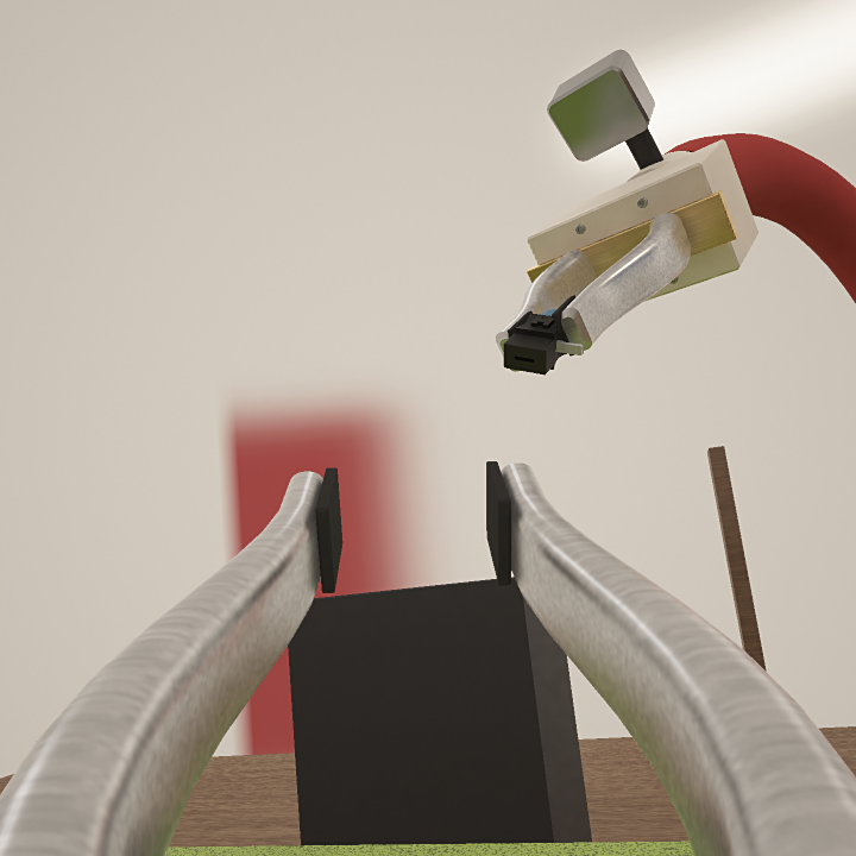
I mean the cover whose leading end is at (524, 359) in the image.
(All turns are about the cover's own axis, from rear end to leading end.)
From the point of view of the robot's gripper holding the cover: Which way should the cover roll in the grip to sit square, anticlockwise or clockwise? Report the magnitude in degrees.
Clockwise, 27 deg
